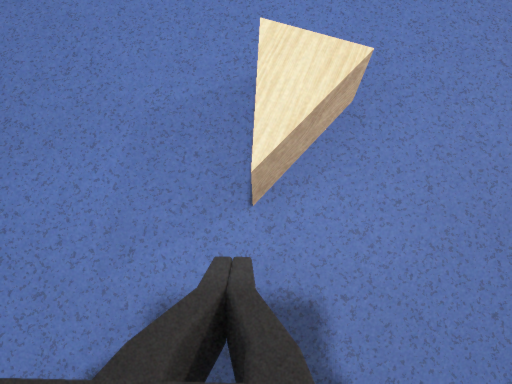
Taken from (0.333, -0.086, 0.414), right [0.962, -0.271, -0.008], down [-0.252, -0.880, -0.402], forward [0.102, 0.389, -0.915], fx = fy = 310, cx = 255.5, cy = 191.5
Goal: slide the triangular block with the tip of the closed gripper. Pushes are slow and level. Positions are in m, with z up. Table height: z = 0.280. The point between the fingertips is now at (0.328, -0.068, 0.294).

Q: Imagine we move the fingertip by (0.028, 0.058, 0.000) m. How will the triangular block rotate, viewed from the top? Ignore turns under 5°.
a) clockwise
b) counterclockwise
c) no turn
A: a

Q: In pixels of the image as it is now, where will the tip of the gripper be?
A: (261, 138)

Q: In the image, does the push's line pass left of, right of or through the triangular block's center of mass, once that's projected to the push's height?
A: Left of it
